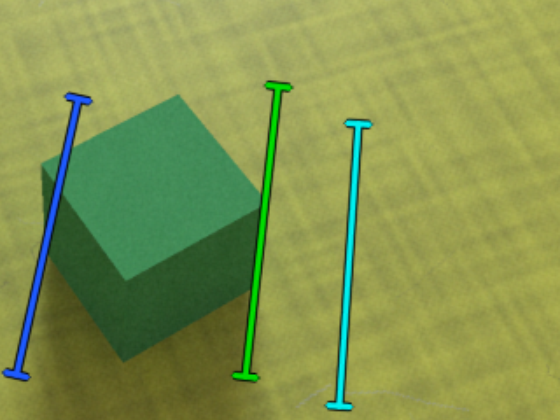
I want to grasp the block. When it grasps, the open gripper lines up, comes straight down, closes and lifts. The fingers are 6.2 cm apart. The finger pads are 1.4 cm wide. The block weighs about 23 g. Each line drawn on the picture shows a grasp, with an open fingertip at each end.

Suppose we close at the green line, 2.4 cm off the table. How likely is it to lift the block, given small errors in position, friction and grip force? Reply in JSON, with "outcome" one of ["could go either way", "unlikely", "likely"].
{"outcome": "unlikely"}
